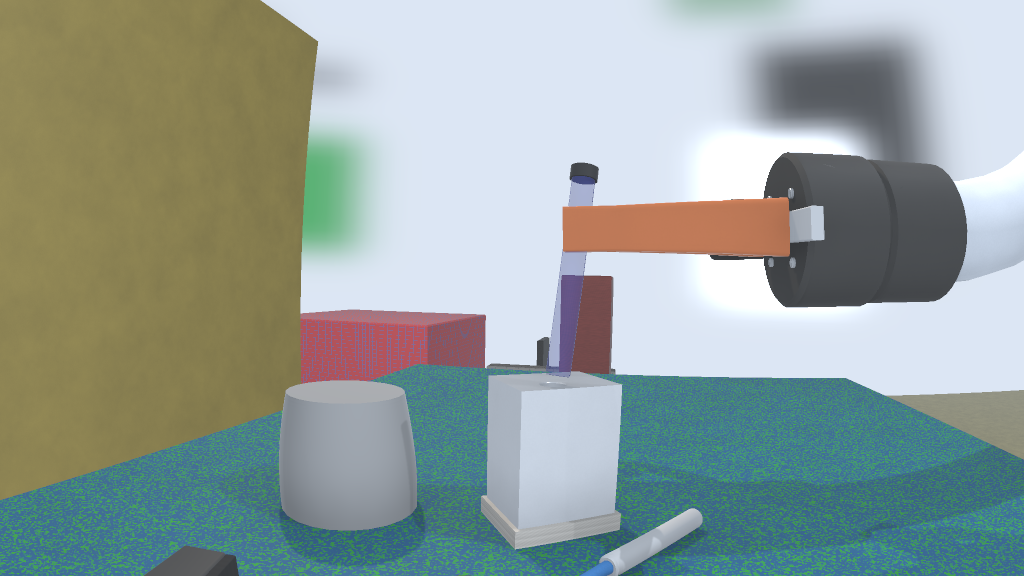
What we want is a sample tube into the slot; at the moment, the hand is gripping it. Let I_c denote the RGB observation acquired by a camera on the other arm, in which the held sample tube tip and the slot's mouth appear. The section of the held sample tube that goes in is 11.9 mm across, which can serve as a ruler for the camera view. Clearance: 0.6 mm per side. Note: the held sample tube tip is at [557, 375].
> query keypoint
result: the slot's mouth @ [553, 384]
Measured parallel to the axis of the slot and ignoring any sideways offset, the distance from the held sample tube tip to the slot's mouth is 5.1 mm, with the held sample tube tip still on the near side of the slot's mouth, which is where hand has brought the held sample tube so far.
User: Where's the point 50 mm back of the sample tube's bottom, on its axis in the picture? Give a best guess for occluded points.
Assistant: [571, 273]
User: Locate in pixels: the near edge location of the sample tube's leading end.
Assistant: [557, 376]
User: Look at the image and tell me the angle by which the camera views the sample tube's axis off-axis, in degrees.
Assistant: 89 degrees
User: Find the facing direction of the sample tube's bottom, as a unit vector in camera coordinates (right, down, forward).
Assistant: [-0.14, 0.98, -0.12]
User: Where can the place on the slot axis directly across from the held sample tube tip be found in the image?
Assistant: [553, 374]
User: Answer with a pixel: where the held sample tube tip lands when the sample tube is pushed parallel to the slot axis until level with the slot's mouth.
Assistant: [557, 386]
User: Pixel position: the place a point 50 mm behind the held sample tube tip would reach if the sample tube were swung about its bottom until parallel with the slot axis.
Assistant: [560, 270]
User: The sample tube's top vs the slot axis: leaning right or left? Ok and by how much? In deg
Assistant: Right, 6 degrees
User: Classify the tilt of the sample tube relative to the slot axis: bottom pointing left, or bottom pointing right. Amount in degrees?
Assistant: Left, 6 degrees
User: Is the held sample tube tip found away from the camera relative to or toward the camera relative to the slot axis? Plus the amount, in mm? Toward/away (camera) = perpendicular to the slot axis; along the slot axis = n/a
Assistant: Hard to tell from this view: probably between 14.0 mm toward and 2.0 mm toward. A closer look or another angle would help.
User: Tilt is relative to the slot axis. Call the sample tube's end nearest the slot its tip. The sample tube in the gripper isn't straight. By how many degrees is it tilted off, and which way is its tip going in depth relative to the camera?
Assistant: 8°, tip toward the camera
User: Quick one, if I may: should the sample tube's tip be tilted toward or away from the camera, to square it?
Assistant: Away
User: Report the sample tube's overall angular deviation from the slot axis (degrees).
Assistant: 10 degrees
